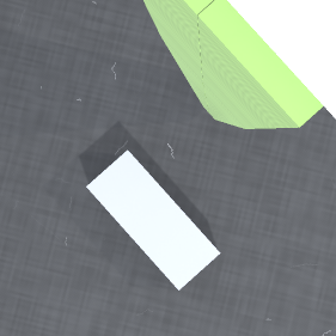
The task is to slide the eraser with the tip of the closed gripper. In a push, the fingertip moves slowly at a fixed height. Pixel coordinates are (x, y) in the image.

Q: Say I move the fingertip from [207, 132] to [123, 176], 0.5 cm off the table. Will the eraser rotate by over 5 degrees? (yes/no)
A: yes
